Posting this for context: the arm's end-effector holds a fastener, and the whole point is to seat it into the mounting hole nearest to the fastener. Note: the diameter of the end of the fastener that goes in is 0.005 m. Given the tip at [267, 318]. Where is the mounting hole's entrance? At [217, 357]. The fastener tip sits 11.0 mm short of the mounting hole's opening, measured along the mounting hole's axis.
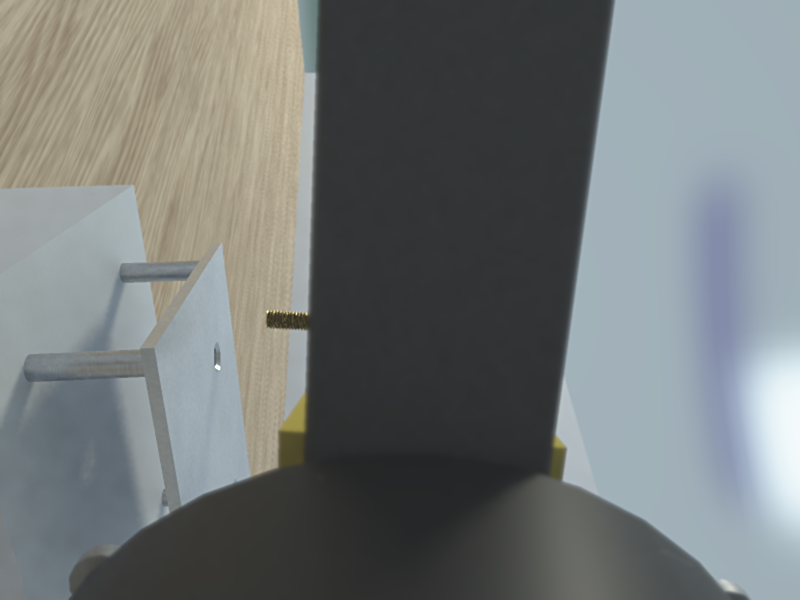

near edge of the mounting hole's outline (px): [214, 357]
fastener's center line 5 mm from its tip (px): [286, 320]
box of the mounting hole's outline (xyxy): [214, 345, 219, 368]
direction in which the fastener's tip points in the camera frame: [-1.00, -0.06, -0.02]
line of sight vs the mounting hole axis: 78 degrees
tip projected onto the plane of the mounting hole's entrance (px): [223, 320]
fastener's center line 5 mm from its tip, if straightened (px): [286, 318]
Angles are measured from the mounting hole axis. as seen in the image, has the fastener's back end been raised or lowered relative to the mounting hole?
it's been lowered.
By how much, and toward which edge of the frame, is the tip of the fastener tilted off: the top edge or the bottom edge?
6° toward the top edge
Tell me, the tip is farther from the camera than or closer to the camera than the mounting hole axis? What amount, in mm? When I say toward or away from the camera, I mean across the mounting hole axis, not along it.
8.1 mm farther
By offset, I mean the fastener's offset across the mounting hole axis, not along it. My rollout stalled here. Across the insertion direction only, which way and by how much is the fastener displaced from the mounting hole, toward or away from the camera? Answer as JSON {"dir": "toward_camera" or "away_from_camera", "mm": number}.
{"dir": "away_from_camera", "mm": 8.1}
